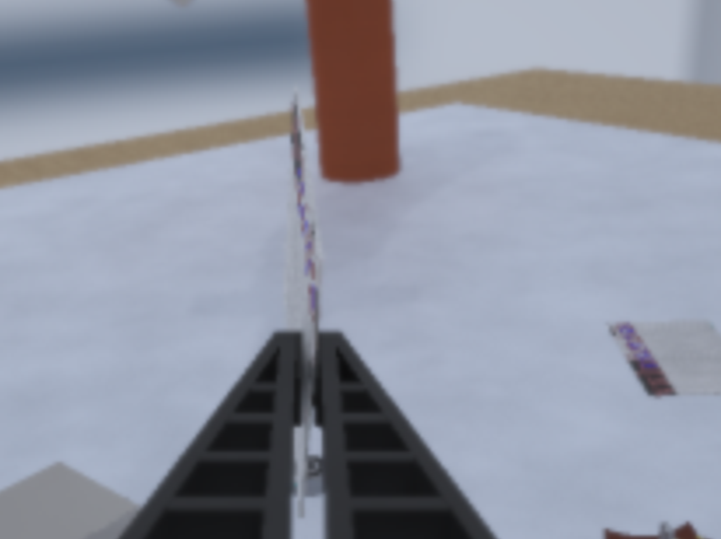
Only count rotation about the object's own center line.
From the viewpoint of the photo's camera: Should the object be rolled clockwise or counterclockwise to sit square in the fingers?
Counterclockwise
